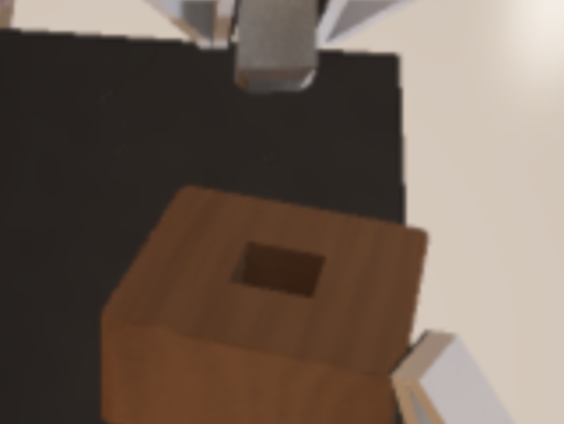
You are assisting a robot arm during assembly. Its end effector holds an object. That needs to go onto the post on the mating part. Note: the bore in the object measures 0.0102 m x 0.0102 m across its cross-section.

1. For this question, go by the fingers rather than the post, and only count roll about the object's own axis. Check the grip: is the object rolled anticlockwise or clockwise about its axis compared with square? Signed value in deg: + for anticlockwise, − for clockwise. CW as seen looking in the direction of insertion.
-28
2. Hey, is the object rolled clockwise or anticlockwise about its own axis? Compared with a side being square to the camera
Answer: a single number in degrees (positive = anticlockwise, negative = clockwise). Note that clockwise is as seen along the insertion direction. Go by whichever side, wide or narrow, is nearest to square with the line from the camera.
8
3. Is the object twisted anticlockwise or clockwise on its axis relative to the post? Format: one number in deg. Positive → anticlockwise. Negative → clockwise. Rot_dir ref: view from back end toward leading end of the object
14
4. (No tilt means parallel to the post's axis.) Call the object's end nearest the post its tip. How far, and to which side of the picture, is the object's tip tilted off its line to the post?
7° to the right
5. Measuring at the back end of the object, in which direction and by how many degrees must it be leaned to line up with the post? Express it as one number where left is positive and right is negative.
-7°
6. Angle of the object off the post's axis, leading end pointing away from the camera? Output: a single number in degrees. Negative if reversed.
-33
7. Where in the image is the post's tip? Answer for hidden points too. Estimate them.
(275, 86)
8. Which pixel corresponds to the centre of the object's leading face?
(278, 268)
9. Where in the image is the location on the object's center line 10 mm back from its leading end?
(270, 335)
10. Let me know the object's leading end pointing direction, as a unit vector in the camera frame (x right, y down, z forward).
[0.06, -0.80, -0.60]
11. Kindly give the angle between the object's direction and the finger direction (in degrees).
24 deg
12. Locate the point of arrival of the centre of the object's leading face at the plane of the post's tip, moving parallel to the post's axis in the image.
(276, 79)
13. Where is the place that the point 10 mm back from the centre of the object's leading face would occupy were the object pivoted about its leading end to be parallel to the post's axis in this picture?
(279, 350)
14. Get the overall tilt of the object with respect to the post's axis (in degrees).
33 deg
